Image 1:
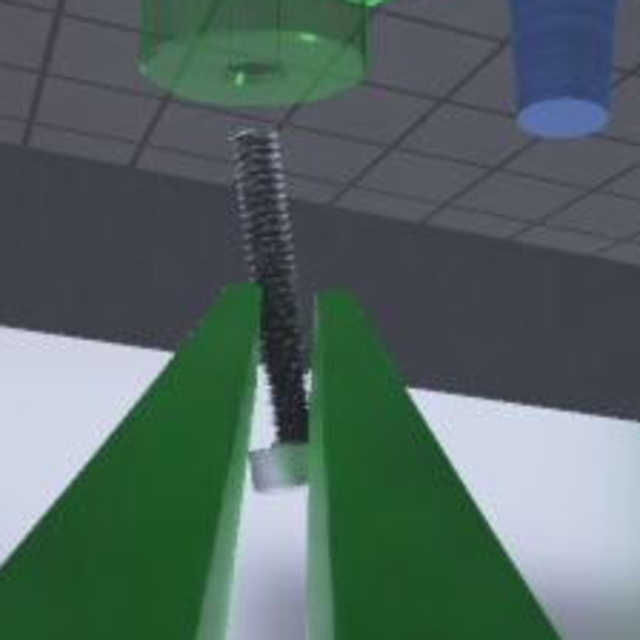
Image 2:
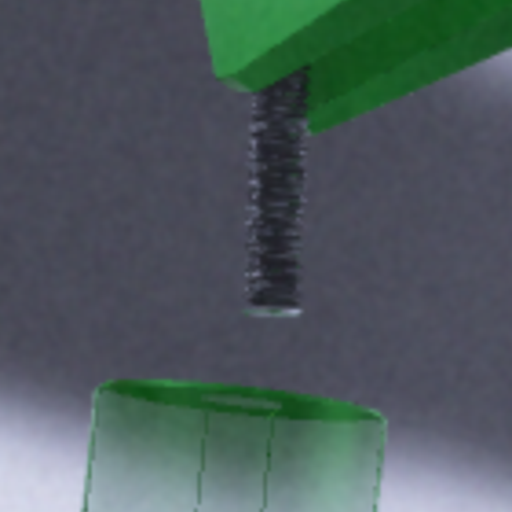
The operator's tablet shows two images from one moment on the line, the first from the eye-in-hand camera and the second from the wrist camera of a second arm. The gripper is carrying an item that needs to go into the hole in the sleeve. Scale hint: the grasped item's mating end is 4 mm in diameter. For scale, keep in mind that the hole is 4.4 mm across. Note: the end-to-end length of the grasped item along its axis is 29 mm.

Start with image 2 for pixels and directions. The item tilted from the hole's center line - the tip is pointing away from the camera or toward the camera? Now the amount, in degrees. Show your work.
Tip at (272, 315)
10 mm back along its center line: (277, 160)
If it were straight, that would be at (288, 164)
The difference has a component of 4.8 px toward the camera
At about 4.2 px/mm, that's 4.8 / 4.2 = 1.1 mm
Its tail end leans asin(1.1 / 10) = 6° that way, so its tip points away from the camera
So: 6° away
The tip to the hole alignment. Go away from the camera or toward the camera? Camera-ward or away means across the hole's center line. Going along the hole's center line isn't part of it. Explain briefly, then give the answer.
Image 2: tip at (272, 315), hole at (241, 401)
Image 1: tip at (253, 133), hole at (253, 74)
Let g be the gap along the axis, d the offset away from image 2's camera, and s the offset to the right in image 2
s ≈ 1.4 mm
In image 2 it looks 5.8 mm out along the axis: 0.99 g - 0.1 d = 5.8
In image 1 it looks 0.0 mm across the axis (right is positive): -0.79 d - 0.61 s = 0.0
Solving: g = 5.7 mm, d = -1.1 mm
So: Away
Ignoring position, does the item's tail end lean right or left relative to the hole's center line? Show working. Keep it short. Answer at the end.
Tip at (272, 315)
10 mm back along its center line: (277, 160)
If it were straight, that would be at (288, 164)
The difference has a component of 10.8 px left
At about 15.24 px/mm, that's 10.8 / 15.24 = 0.7 mm
Its tail end leans asin(0.7 / 10) = 4° that way, so its tip points right
So: Left
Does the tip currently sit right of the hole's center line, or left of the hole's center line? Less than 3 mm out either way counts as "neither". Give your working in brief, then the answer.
Tip at (272, 315), hole at (241, 401)
Gap along the axis ≈ 5.7 mm
Pushed straight in, it lands at (263, 402)
Its miss has a component of 21.6 px right
Scale that way ≈ 15.2 px/mm
Offset = 21.6 / 15.2 = 1.4 mm
So: neither
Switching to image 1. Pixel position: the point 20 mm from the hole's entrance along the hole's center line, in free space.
(253, 307)
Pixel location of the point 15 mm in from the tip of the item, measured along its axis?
(277, 312)
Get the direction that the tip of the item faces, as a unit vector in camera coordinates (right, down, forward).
[-0.13, -0.97, 0.18]
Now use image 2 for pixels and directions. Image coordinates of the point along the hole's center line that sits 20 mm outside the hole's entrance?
(273, 103)
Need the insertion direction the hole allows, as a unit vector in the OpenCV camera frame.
[-0.11, 0.99, -0.05]
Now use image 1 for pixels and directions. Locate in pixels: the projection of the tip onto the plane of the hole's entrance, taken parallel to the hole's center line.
(253, 67)
